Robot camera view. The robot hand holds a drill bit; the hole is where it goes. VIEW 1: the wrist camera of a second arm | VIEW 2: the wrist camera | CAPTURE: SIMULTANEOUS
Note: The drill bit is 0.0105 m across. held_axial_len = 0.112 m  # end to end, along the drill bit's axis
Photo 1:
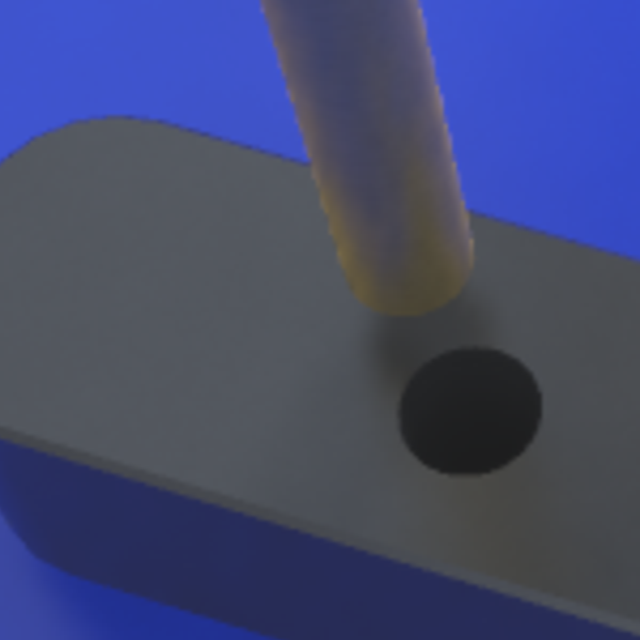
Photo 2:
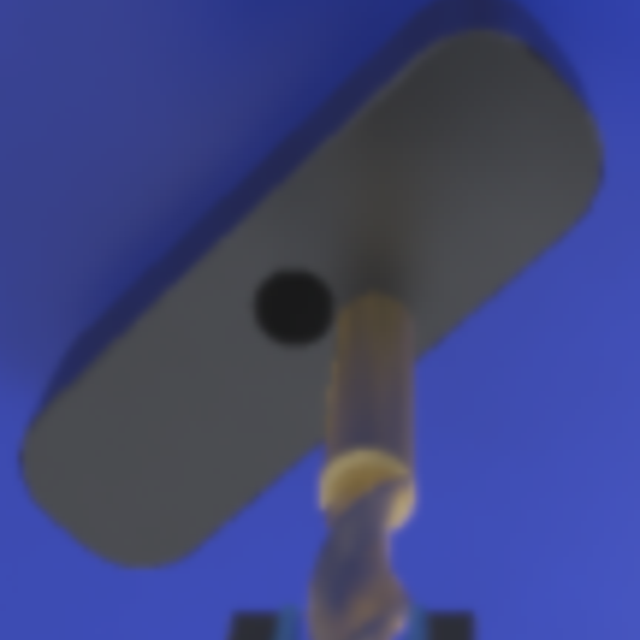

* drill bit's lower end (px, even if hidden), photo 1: (410, 265)
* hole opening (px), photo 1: (470, 410)
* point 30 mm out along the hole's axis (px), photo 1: (425, 228)
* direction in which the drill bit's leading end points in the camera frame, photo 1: [-0.05, 0.55, 0.84]
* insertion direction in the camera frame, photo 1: [-0.05, 0.55, 0.84]
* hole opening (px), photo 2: (294, 308)
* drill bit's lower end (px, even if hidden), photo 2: (376, 328)
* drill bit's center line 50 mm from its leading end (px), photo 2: (366, 496)
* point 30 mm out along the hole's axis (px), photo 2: (278, 395)
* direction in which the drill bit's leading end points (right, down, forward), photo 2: [0.00, -0.51, 0.86]
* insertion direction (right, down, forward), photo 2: [0.00, -0.51, 0.86]
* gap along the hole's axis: 6 mm
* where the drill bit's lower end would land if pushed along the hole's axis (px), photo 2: (376, 313)
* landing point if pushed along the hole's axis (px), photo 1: (419, 297)
